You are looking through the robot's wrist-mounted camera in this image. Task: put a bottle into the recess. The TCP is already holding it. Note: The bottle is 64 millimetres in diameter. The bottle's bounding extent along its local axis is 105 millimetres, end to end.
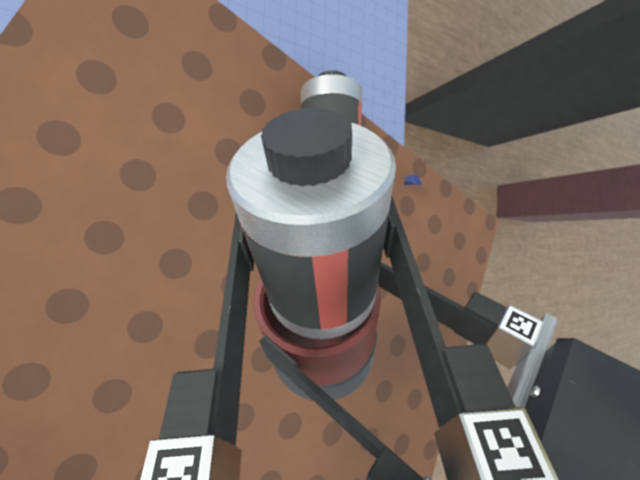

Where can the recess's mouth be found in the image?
(316, 293)

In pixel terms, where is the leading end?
(322, 288)

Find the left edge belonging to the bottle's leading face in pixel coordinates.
(273, 293)

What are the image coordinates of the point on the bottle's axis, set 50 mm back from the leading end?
(316, 234)

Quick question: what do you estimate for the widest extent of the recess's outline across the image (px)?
109 px

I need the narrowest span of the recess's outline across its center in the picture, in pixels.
93 px

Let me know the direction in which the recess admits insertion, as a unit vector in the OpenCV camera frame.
[0.08, 0.69, 0.72]

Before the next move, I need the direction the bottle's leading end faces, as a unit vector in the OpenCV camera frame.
[0.08, 0.66, 0.75]

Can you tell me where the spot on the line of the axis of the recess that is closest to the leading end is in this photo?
(315, 290)

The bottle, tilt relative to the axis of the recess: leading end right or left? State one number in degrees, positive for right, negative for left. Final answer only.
0

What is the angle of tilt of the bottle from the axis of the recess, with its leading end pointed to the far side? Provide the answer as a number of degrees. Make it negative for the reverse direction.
2
